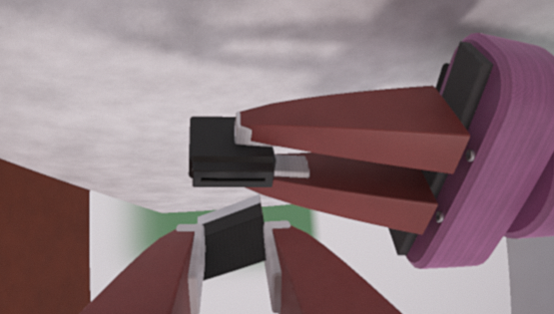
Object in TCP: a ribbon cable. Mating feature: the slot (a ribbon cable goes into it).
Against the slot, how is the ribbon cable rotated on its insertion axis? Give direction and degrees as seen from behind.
Anticlockwise 28.2°
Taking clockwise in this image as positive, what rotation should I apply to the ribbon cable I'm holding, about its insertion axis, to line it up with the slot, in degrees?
+28.2°
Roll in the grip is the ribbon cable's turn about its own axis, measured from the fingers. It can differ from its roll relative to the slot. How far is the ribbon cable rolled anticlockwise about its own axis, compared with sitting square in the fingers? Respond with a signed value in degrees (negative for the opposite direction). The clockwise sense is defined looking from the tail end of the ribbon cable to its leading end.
23.1
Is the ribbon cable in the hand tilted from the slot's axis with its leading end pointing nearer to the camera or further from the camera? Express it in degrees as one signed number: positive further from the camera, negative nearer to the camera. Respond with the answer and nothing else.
1.0
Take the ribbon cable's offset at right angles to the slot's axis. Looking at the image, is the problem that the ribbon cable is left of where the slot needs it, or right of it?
It's left of it.
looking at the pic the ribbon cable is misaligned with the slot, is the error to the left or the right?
to the left
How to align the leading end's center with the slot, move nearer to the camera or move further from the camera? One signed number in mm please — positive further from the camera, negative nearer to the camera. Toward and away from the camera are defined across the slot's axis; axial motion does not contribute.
3.0
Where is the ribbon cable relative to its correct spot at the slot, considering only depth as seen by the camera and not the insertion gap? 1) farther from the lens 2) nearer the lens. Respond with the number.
2
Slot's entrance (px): [233, 179]
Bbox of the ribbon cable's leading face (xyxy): [197, 194, 259, 218]
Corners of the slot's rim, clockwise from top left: [201, 178], [264, 178], [264, 181], [201, 181]
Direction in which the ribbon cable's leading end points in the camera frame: [-0.04, -0.54, 0.84]
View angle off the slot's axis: 41.4 degrees
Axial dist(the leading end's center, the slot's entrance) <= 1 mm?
No
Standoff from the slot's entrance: 16.7 mm
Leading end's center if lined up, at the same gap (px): [236, 212]
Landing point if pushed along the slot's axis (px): [225, 174]
